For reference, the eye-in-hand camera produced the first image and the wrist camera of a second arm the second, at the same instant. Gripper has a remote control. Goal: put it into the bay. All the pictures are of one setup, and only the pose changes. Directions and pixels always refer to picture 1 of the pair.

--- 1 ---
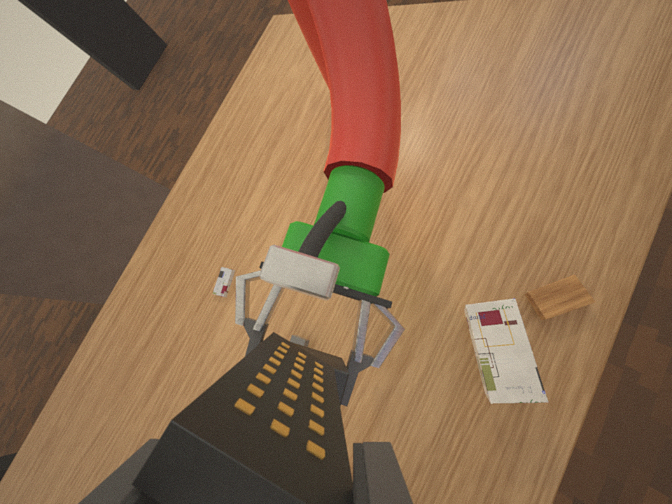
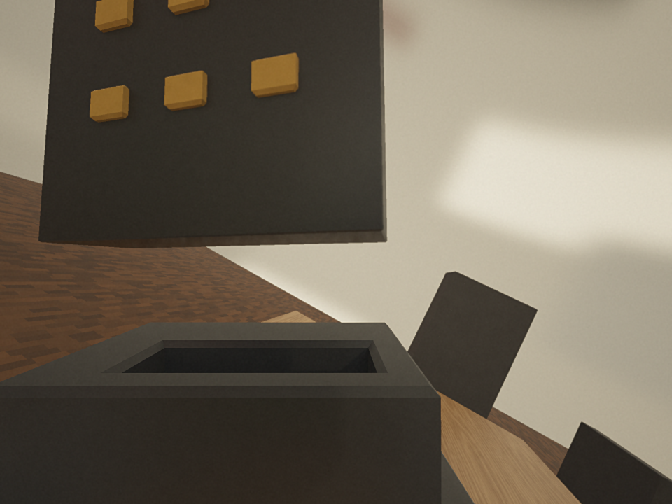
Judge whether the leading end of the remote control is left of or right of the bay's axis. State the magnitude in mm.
Right, 5 mm

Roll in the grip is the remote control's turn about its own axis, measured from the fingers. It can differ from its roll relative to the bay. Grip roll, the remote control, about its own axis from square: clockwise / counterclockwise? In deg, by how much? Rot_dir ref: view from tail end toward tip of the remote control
Clockwise, 30°

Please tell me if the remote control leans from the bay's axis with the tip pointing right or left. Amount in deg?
Right, 1°

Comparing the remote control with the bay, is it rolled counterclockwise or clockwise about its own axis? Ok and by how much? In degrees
Clockwise, 13°

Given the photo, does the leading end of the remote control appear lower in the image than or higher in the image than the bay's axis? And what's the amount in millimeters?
Higher, 16 mm

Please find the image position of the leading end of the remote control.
[298, 359]

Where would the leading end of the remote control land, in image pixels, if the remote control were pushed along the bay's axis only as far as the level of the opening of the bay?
[300, 353]

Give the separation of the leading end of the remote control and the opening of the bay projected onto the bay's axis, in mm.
21 mm

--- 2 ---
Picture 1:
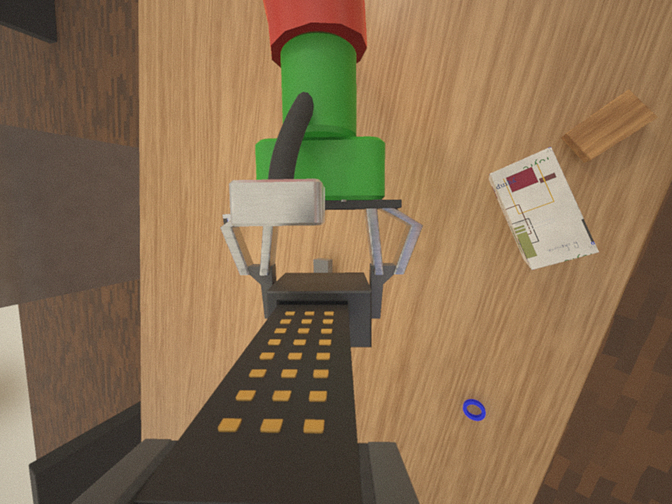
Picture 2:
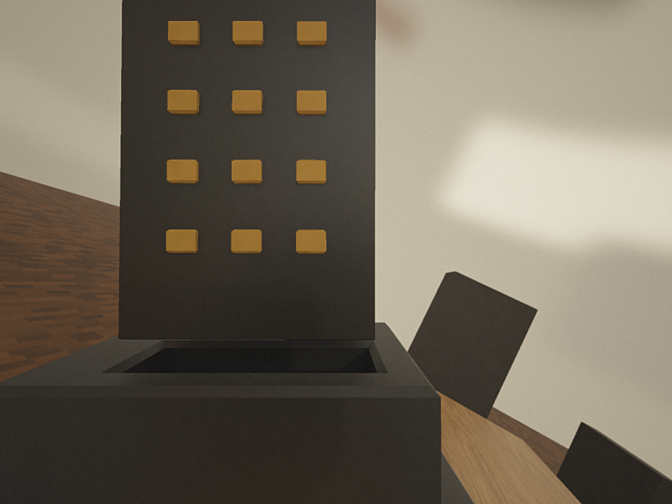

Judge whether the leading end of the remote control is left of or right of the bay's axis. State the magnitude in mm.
0 mm

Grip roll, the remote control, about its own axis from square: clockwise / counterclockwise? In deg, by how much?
0°

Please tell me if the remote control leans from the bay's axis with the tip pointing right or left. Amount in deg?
0°

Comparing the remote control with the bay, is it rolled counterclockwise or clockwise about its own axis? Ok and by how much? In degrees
0°

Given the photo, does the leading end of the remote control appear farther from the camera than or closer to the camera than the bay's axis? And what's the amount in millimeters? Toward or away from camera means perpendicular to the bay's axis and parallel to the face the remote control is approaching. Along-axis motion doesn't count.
0 mm

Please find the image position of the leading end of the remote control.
[312, 314]

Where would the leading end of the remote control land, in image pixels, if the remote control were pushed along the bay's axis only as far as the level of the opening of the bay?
[313, 312]

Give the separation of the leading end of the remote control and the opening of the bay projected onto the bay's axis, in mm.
5 mm

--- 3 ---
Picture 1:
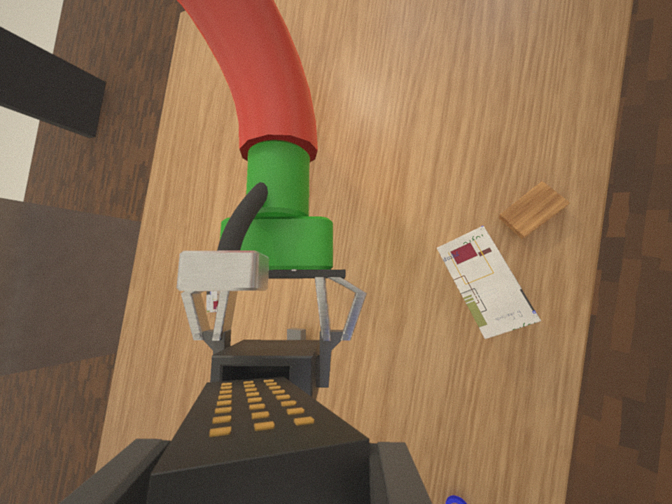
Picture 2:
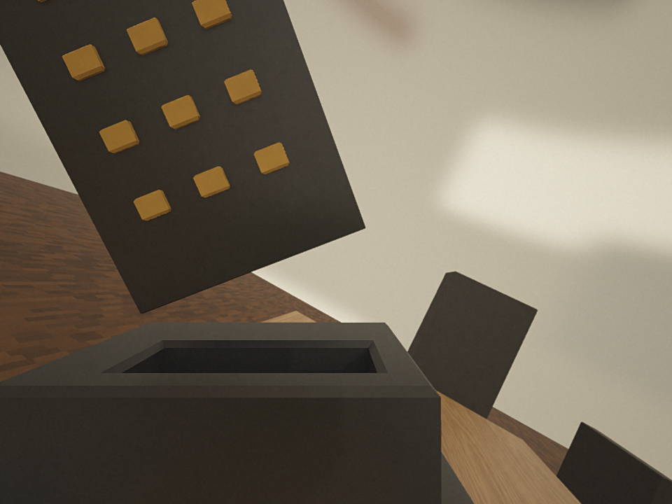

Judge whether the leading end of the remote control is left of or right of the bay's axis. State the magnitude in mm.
0 mm

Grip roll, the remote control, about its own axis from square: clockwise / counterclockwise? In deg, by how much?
Counterclockwise, 2°

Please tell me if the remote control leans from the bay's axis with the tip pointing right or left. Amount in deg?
Left, 21°

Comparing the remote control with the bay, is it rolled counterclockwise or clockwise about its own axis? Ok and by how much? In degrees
0°

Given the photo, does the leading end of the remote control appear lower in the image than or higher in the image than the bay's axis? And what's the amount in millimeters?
Lower, 3 mm

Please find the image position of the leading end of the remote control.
[246, 391]

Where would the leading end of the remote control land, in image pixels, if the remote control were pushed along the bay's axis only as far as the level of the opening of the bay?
[255, 381]

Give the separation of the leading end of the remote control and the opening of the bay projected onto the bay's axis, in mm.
17 mm

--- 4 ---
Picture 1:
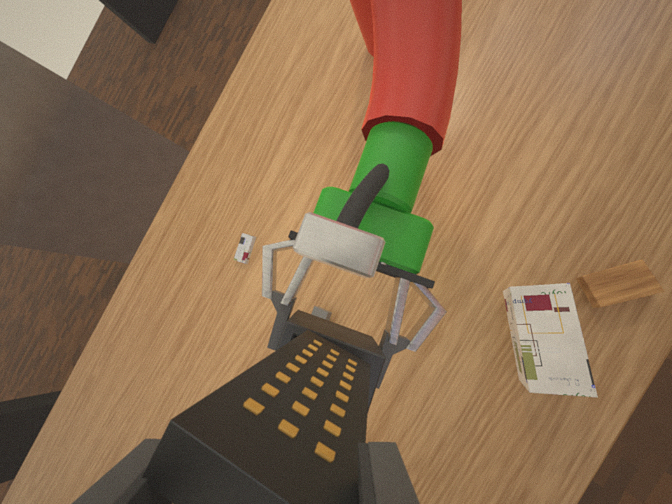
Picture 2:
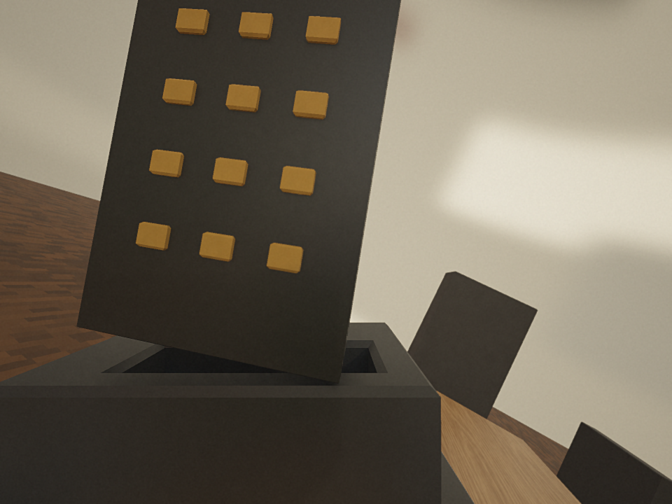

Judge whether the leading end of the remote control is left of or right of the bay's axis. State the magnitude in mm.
Right, 6 mm

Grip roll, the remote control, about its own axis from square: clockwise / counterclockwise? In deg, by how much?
Clockwise, 26°

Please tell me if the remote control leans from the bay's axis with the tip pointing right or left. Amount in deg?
Right, 9°

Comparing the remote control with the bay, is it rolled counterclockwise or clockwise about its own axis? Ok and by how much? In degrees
Clockwise, 6°

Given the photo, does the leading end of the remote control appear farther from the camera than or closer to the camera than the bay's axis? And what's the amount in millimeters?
Closer, 2 mm

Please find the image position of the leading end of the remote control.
[333, 356]

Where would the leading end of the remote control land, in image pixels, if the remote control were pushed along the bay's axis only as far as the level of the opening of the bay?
[333, 354]

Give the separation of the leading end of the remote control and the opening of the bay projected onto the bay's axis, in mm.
4 mm
